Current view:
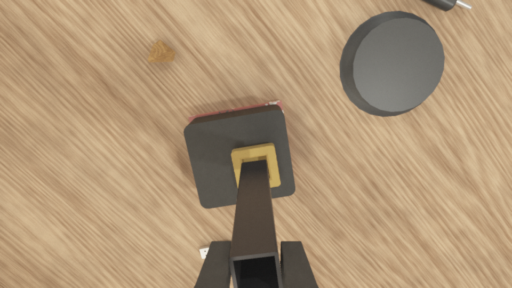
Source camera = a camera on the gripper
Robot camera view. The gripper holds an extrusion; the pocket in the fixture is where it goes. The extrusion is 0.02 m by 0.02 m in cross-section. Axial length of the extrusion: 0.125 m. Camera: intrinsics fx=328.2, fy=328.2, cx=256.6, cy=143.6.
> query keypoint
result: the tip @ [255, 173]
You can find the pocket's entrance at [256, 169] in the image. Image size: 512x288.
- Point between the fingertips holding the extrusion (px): [256, 252]
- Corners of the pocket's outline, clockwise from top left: [241, 159], [266, 155], [270, 178], [246, 182]
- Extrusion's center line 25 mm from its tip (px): [255, 185]
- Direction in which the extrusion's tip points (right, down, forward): [-0.01, -0.25, 0.97]
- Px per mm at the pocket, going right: 1.2
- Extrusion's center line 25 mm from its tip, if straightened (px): [255, 185]
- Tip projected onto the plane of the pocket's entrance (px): [255, 161]

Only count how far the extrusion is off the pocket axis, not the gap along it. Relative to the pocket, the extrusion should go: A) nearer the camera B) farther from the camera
B

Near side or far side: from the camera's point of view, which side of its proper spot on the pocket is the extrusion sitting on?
Near side

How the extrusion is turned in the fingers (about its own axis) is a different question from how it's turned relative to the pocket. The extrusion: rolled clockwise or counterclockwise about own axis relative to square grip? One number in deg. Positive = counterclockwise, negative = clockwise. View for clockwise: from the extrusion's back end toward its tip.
7.6

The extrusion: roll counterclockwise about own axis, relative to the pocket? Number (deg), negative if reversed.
-2.3
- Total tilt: 0.7°
